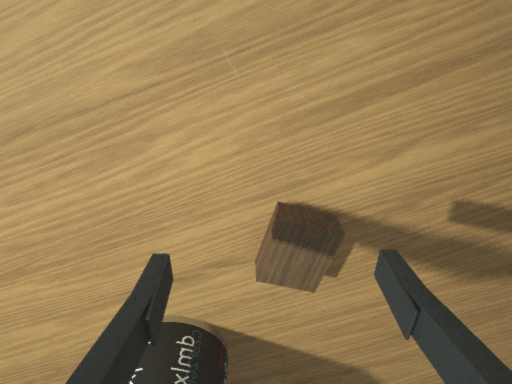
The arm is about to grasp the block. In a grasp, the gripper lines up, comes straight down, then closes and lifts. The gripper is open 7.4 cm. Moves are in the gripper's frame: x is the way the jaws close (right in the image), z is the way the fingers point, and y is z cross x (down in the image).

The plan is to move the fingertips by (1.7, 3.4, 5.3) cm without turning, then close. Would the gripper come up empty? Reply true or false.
false

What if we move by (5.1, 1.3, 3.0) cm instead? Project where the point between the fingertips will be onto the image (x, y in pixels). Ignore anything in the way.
(378, 240)
